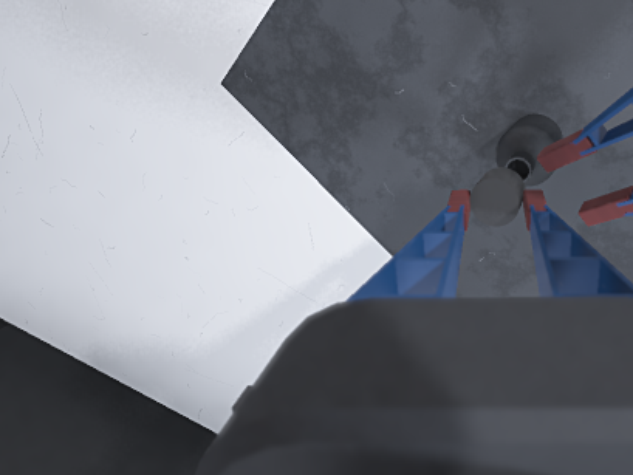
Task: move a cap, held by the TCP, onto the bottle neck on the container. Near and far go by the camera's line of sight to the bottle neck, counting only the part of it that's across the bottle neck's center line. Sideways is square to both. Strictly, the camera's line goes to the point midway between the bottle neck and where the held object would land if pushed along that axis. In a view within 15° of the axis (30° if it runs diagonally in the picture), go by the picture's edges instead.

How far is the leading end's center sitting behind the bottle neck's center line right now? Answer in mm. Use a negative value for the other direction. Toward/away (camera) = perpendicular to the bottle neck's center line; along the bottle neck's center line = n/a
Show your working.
Leading end at (502, 189), bottle neck at (517, 170)
Gap along the axis ≈ 41.4 mm
Pushed straight on, it lands at (518, 164)
Its miss has a component of 5.2 px toward the viewer
Scale that way ≈ 1.8 px/mm
Offset = 5.2 / 1.8 = 2.9 mm
=> -2.9
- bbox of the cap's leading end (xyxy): [479, 167, 525, 211]
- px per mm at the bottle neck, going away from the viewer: 1.8
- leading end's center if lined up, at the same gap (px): (502, 196)
